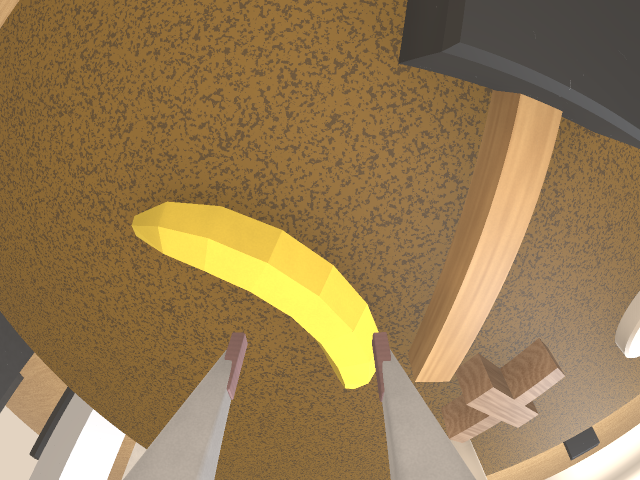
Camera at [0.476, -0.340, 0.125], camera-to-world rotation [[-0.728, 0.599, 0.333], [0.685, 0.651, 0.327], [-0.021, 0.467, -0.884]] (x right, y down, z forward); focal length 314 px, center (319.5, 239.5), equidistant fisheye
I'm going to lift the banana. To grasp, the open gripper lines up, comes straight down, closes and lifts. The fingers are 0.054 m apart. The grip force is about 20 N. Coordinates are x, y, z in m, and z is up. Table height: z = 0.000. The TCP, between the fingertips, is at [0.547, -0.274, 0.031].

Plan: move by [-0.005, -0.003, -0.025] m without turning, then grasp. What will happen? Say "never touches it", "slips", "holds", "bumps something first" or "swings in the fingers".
holds

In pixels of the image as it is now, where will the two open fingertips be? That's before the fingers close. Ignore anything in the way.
[258, 293] and [370, 291]

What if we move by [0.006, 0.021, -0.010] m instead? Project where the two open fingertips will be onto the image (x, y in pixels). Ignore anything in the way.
[277, 352] and [386, 350]

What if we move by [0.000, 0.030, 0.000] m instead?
[296, 371] and [409, 368]
